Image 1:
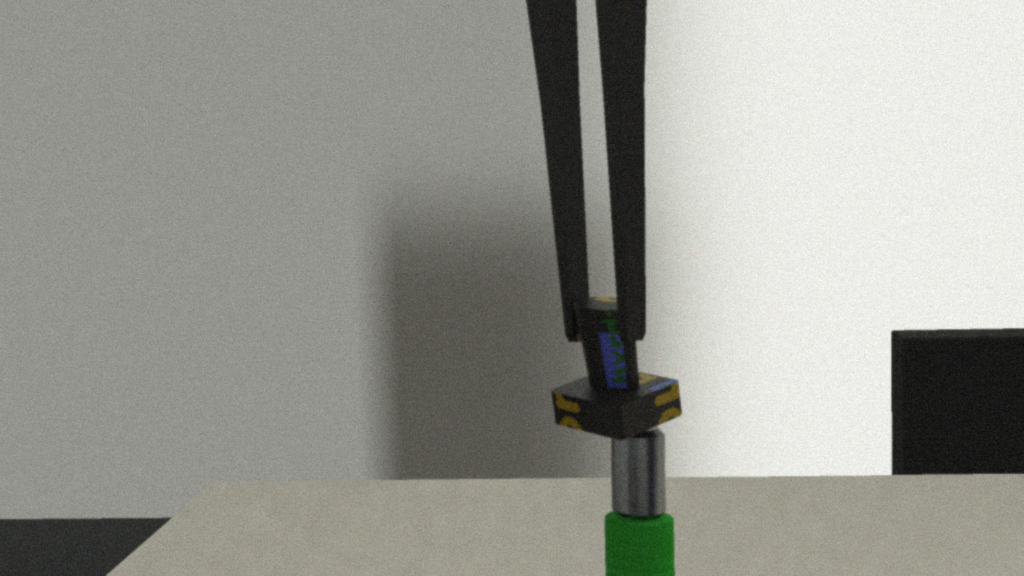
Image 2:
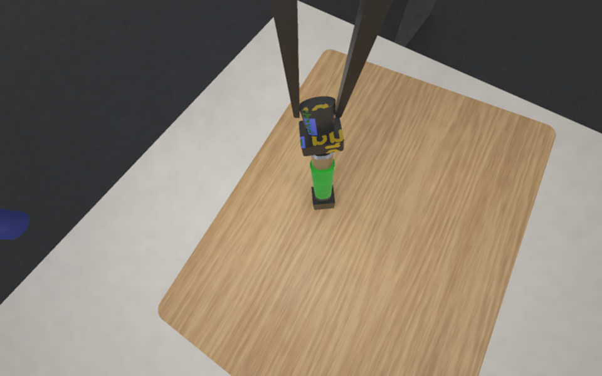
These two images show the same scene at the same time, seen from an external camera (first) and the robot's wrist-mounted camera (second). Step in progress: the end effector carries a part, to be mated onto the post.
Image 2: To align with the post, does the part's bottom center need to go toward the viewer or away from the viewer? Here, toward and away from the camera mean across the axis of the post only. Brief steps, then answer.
Image 2: bottom at (321, 140), post at (321, 150)
Image 1: bottom at (618, 419), post at (637, 427)
Let g be the gap along the axis, d the offset away from image 2's camera, and s the offset to the right in image 2
s ≈ -0.1 mm
In image 2 it looks 6.3 mm out along the axis: 0.43 g + 0.9 d = 6.3
In image 1 it looks 1.9 mm out along the axis: 0.98 g - 0.11 d + 0.14 s = 1.9
Solving: g = 2.6 mm, d = 5.8 mm
=> Toward
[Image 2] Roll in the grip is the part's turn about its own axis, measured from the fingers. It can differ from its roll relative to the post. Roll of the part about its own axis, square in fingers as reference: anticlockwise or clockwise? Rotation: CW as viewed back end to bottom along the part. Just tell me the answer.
Anticlockwise
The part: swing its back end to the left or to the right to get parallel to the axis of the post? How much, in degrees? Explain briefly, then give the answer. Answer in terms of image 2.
Bottom at (321, 140)
20 mm back along its center line: (318, 116)
If it were straight, that would be at (321, 122)
The difference has a component of 2.4 px to the left
At about 1.89 px/mm, that's 2.4 / 1.89 = 1.3 mm
Its back end leans asin(1.3 / 20) = 4° that way, so its bottom points to the right
=> Right, 4°
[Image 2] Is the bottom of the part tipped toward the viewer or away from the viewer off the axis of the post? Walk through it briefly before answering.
If it were straight, the part would be seen about 28° from end-on
It's seen about 38° from end-on
Its back end leans 38 - 28 = 10° away from the viewer, so its bottom points toward the viewer
=> Toward
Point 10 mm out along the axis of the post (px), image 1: (636, 386)
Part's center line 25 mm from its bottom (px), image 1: (605, 320)
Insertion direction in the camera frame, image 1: [0.02, 1.00, 0.09]
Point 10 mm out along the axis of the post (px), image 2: (321, 143)
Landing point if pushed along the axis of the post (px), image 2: (321, 142)
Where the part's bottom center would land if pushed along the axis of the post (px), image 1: (618, 429)
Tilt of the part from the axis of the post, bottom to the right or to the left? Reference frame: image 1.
Right
